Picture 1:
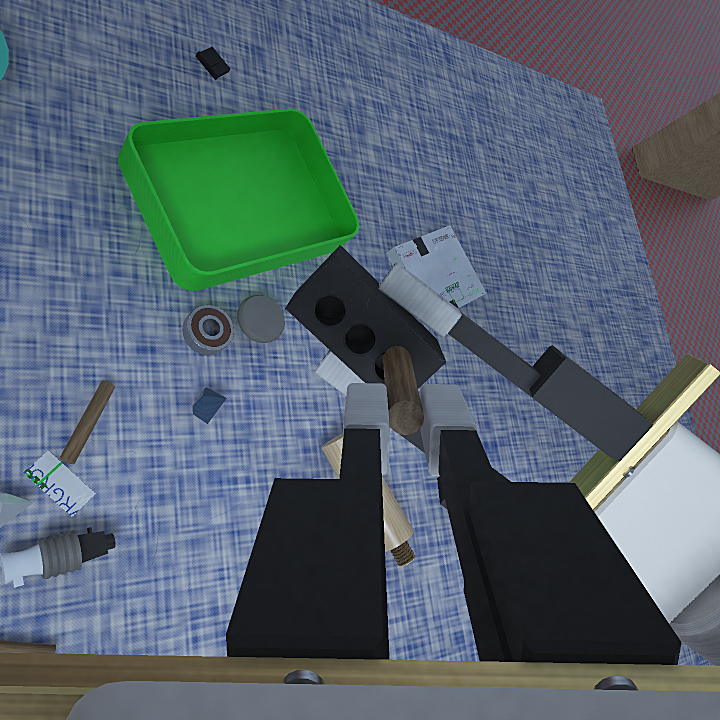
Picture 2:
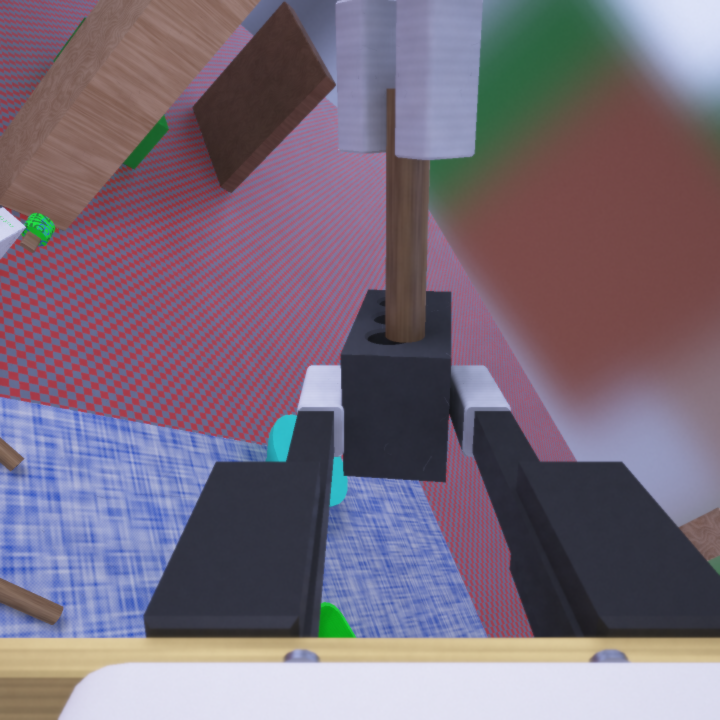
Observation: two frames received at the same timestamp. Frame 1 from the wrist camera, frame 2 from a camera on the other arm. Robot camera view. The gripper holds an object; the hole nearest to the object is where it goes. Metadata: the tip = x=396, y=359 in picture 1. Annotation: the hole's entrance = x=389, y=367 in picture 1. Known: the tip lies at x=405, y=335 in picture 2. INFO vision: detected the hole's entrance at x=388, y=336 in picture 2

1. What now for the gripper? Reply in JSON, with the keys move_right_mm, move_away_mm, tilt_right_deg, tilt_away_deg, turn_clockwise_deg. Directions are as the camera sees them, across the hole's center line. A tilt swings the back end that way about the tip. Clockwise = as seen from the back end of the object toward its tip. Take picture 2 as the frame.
{"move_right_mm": -4.0, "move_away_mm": -0.2, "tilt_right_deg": 0, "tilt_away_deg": 0, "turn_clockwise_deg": 0}
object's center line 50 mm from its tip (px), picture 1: x=404, y=409
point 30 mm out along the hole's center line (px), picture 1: x=392, y=396
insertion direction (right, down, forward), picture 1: [0.01, -0.28, 0.96]
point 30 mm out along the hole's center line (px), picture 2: x=389, y=213
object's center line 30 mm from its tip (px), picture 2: x=407, y=212
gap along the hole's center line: 0.1 mm
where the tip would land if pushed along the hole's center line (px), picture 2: x=405, y=336
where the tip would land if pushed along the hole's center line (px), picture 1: x=396, y=359
